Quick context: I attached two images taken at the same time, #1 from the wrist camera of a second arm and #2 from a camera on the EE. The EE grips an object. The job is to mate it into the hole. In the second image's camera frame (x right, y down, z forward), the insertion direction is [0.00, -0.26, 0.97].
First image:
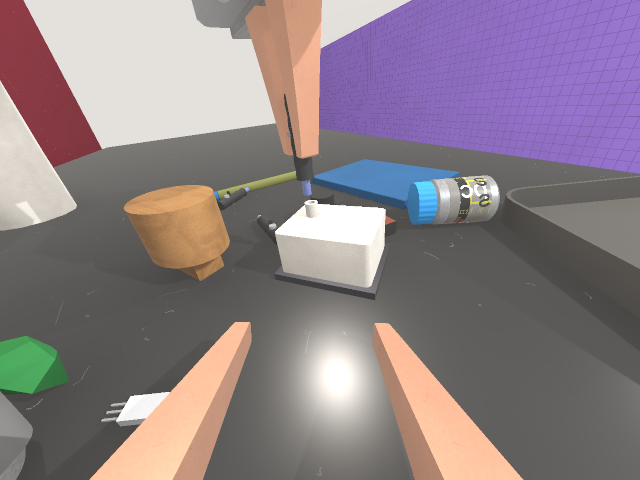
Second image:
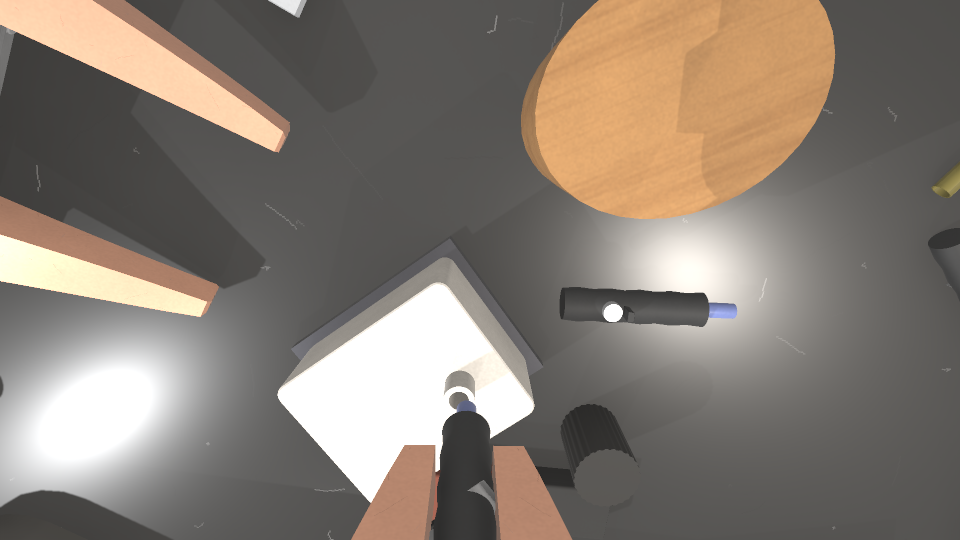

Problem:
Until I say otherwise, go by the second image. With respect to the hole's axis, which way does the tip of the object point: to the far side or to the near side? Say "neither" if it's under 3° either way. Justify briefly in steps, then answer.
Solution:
If it were straight, the object would be seen about 30° from end-on
It's seen about 30° from end-on
Its back end leans 30 - 30 = 0°
=> neither

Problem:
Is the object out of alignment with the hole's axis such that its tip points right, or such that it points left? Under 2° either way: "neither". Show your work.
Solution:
Tip at (466, 408)
30 mm back along its center line: (465, 493)
If it were straight, that would be at (462, 493)
The difference has a component of 2.5 px right
At about 5.43 px/mm, that's 2.5 / 5.43 = 0.5 mm
Its back end leans asin(0.5 / 30) = 1° that way, so its tip points left
=> neither

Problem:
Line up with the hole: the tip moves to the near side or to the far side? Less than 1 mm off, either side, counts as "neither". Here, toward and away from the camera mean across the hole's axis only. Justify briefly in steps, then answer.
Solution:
The second image: tip at (466, 408), hole at (458, 400)
The first image: tip at (307, 194), hole at (311, 202)
Let g be the gap along the axis, d the offset away from the second image's camera, and s the offset to the right in the second image
s ≈ 2.0 mm
In the second image it looks 1.7 mm out along the axis: 0.49 g + 0.87 d - 0.01 s = 1.7
In the first image it looks 4.9 mm out along the axis: 0.93 g + 0.15 d + 0.33 s = 4.9
Solving: g = 4.7 mm, d = -0.6 mm
=> neither
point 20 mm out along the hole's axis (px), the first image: (306, 169)
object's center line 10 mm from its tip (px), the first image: (305, 178)
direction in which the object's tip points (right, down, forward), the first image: [0.11, 0.86, 0.49]
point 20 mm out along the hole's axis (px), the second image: (455, 448)
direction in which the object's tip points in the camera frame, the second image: [-0.02, -0.26, 0.97]
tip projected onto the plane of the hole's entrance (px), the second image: (466, 399)
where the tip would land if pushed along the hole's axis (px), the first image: (308, 201)
